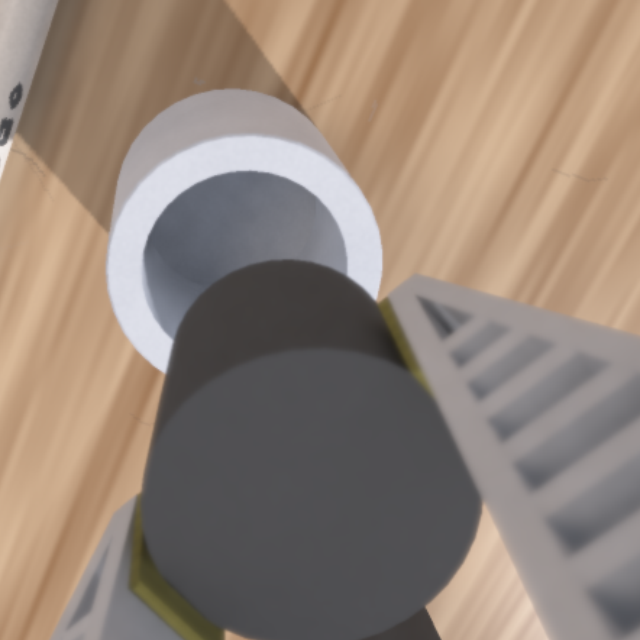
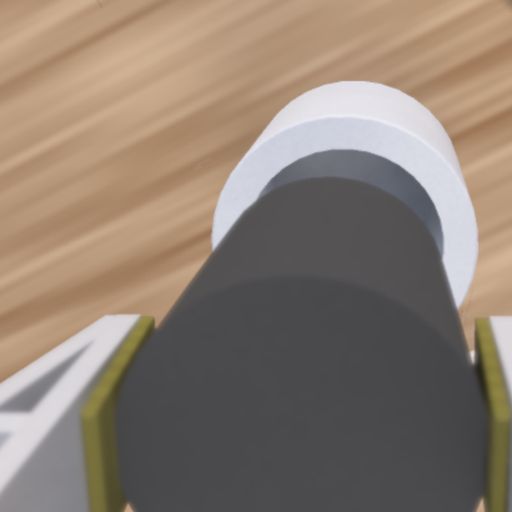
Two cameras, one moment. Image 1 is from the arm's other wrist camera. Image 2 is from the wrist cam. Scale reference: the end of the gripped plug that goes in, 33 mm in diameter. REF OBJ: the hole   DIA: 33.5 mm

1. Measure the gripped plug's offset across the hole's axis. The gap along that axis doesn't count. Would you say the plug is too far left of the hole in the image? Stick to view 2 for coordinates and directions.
Yes
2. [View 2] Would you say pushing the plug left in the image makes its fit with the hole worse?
Yes
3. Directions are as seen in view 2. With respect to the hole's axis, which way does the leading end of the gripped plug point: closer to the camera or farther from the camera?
closer
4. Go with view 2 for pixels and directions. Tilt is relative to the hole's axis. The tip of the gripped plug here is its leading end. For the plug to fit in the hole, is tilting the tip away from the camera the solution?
Yes
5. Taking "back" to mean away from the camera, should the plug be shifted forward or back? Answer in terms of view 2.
back
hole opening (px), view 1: (244, 272)
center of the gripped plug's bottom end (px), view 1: (282, 367)
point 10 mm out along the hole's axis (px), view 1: (249, 294)
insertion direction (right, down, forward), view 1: [-0.03, -0.39, 0.92]
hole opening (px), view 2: (344, 246)
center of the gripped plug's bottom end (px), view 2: (330, 287)
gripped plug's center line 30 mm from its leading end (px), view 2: (308, 413)
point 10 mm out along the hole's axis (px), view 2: (340, 266)
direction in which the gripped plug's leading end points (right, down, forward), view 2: [0.02, -0.24, 0.97]
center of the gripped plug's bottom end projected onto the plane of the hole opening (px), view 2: (343, 221)
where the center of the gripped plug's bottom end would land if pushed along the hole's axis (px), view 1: (262, 290)
